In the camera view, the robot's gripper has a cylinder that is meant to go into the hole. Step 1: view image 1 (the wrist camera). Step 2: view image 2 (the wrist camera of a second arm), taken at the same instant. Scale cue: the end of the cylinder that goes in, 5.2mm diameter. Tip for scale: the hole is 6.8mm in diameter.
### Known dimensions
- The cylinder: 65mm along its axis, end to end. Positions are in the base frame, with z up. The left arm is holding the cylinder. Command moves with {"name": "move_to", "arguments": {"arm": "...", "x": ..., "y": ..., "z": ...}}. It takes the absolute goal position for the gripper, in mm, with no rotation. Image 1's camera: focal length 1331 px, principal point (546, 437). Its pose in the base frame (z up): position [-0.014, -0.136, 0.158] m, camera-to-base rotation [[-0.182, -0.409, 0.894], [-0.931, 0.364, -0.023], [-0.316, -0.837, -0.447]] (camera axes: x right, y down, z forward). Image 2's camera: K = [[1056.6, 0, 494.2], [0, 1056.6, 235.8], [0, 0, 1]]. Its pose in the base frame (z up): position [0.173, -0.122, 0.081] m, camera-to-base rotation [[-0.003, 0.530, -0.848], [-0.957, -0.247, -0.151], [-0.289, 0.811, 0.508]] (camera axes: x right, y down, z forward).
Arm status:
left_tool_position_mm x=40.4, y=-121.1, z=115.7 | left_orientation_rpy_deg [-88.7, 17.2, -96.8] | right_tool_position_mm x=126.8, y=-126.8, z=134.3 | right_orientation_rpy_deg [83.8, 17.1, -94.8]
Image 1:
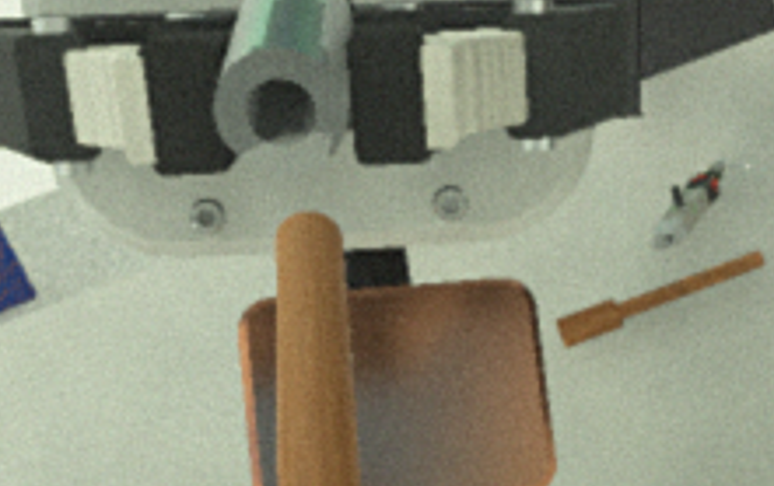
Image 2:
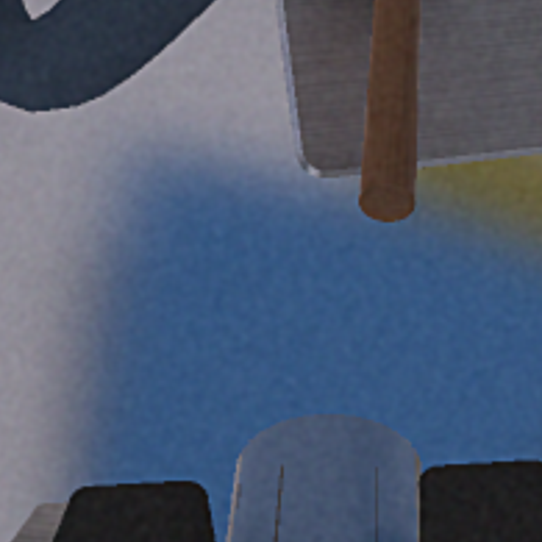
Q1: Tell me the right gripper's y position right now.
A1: -126.8
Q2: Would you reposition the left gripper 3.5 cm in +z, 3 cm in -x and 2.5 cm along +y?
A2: {"name": "move_to", "arguments": {"arm": "left", "x": 10.4, "y": -96.1, "z": 150.7}}
